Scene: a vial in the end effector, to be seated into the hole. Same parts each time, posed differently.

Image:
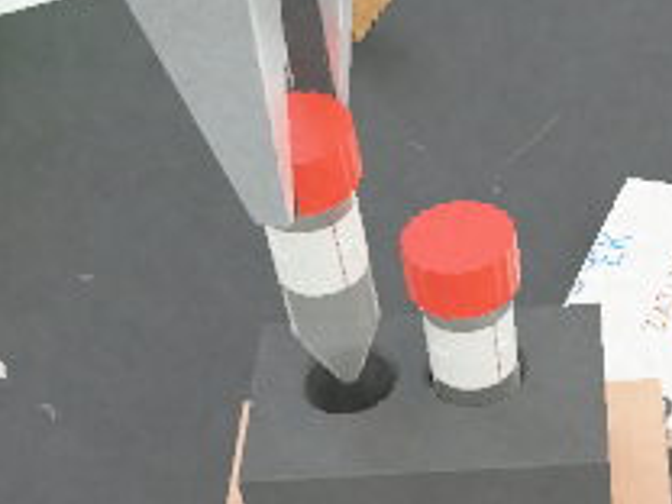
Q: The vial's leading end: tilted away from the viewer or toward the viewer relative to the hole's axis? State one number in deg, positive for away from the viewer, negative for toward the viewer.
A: 2

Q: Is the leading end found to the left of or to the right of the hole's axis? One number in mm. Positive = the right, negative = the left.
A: 0.1
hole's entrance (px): (348, 377)

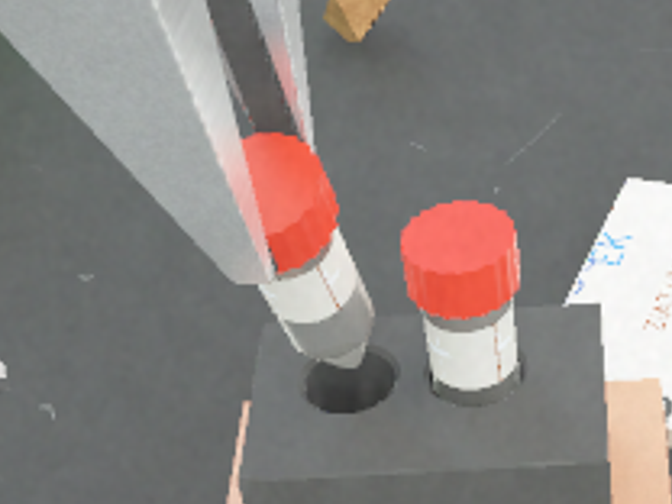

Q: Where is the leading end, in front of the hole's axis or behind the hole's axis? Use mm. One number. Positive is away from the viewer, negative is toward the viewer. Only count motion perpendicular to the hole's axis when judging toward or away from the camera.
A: 1.4

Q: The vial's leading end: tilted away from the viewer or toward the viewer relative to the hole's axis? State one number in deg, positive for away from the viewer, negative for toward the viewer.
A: 16

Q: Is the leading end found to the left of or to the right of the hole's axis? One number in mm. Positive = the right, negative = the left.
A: 1.0
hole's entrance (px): (348, 377)

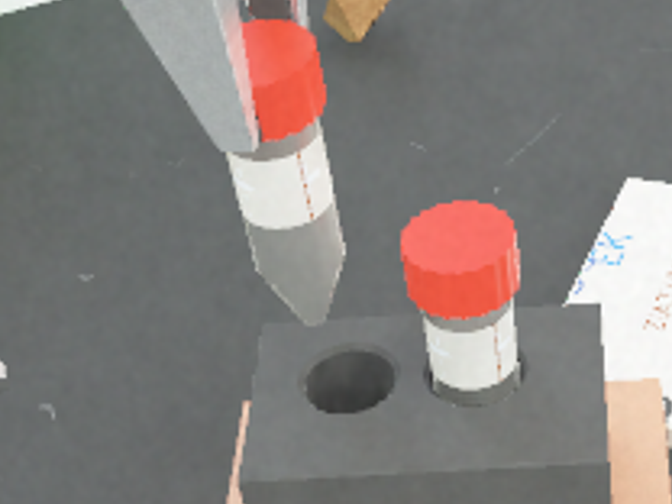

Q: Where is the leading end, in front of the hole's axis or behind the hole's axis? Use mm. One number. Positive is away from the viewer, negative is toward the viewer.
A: 4.4

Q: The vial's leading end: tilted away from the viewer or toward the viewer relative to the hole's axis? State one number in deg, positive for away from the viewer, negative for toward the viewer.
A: 0

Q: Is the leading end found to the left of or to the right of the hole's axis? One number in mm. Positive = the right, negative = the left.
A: -3.3
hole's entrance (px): (348, 377)

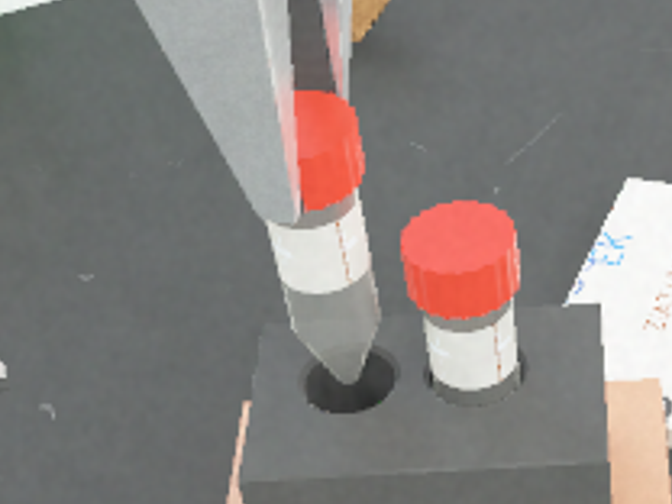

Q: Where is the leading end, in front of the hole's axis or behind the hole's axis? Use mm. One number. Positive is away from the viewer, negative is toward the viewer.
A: 0.0

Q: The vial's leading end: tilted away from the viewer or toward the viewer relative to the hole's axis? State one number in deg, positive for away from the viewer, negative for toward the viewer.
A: 0

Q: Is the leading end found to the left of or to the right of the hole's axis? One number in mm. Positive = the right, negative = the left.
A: 0.0
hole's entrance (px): (348, 377)
